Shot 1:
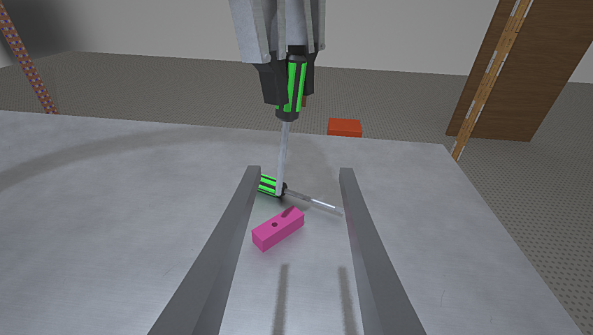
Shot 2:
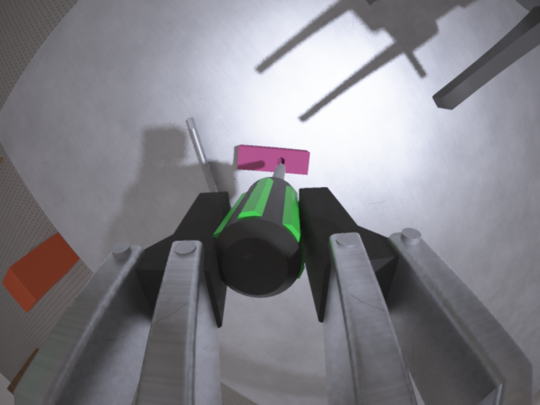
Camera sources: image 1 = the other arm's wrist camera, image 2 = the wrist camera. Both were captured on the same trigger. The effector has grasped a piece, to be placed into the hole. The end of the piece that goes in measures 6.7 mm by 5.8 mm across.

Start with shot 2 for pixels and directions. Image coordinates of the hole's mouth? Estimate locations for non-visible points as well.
[281, 161]
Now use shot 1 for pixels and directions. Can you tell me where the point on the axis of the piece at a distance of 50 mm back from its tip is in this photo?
[283, 150]
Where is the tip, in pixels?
[278, 194]
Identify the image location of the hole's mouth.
[274, 224]
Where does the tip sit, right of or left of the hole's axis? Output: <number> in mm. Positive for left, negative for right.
-4.0
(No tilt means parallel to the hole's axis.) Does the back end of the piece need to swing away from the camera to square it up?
No
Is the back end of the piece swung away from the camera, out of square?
Yes
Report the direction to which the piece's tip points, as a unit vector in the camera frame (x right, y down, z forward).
[-0.13, 0.85, 0.50]
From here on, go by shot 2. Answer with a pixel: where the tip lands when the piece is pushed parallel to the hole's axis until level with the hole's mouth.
[277, 158]
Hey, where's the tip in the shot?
[280, 167]
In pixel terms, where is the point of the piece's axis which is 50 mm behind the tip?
[276, 183]
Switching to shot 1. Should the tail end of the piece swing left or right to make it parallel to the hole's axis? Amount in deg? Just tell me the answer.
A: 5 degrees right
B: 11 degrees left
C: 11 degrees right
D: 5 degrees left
D
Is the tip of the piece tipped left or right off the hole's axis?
Left
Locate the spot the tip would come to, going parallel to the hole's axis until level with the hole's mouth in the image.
[278, 223]
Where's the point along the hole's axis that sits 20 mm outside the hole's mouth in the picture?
[274, 211]
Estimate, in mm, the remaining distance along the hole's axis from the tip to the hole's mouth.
43.1 mm
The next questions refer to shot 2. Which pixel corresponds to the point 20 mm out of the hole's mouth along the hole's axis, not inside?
[283, 165]
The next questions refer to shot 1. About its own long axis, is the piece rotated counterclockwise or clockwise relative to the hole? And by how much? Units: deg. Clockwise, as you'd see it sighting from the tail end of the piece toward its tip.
Unclear from this view: probably between 4 degrees clockwise and 26 degrees counterclockwise. I'd look again from closer, or from another side.
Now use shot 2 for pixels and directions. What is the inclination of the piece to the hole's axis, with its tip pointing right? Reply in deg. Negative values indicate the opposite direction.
7
